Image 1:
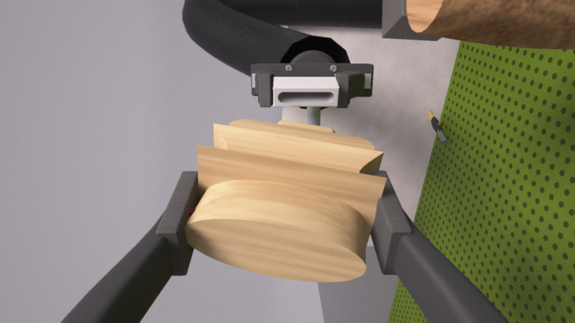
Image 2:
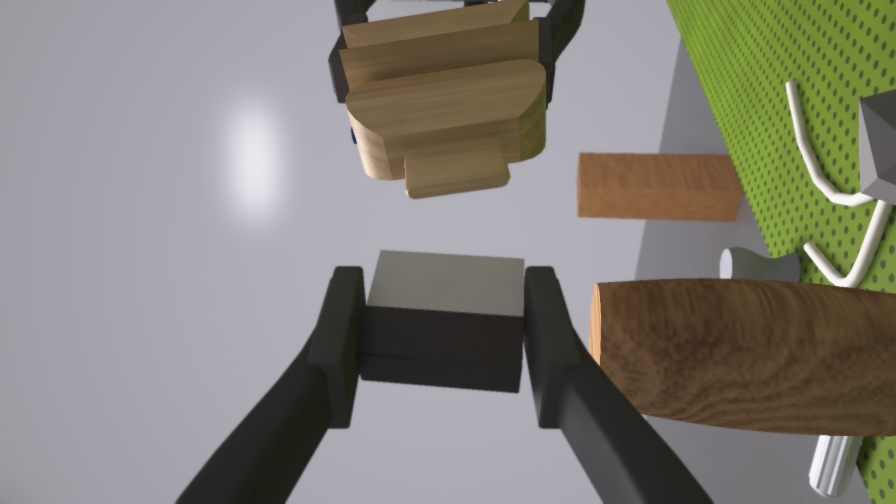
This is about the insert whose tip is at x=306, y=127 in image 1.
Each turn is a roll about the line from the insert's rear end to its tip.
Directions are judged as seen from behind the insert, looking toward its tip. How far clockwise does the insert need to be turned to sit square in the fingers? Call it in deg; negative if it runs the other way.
-6
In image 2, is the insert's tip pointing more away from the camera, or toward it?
Toward
